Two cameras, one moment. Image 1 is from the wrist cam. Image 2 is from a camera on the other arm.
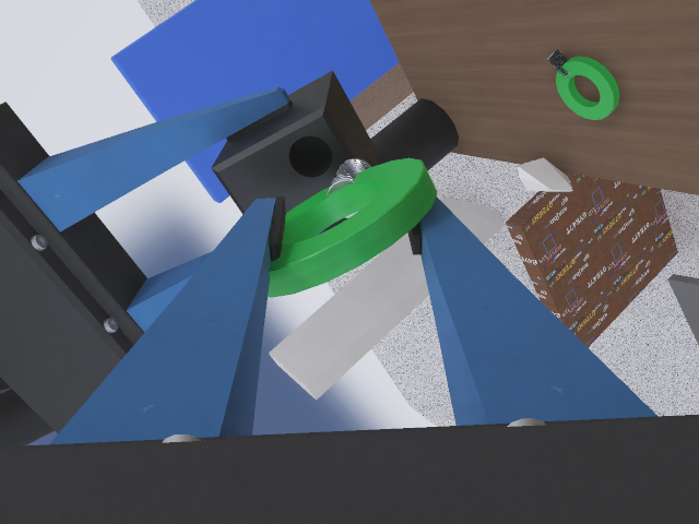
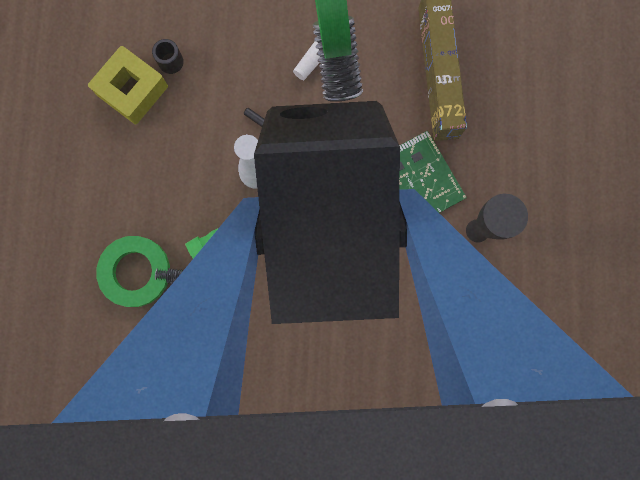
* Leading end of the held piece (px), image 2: [343, 95]
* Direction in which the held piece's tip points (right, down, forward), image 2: [0.15, 0.85, 0.50]
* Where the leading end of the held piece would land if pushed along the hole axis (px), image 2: [343, 102]
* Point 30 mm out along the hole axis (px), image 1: [299, 204]
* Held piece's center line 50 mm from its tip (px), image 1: [321, 259]
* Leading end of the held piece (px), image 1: [356, 176]
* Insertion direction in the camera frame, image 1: [0.03, -0.48, 0.88]
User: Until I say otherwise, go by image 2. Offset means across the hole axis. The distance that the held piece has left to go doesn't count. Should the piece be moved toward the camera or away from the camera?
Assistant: toward the camera
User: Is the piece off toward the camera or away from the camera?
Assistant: away from the camera
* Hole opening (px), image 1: [310, 157]
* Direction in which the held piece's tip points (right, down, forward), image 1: [0.14, -0.43, 0.89]
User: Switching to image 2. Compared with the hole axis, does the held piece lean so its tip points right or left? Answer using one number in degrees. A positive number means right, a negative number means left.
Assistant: 5.8
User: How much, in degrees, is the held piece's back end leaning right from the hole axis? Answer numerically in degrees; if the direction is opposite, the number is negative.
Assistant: -5.8
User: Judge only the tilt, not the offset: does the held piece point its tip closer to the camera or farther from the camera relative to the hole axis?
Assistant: Farther
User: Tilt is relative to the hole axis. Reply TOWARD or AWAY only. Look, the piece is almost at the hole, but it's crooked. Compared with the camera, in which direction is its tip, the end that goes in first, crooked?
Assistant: AWAY
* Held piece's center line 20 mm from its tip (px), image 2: [331, 9]
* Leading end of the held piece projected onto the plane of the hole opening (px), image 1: [356, 173]
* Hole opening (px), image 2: [303, 112]
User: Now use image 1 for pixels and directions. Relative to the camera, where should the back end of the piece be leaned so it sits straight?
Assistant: Away from the camera
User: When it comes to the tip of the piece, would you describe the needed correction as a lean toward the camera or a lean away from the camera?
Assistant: Toward
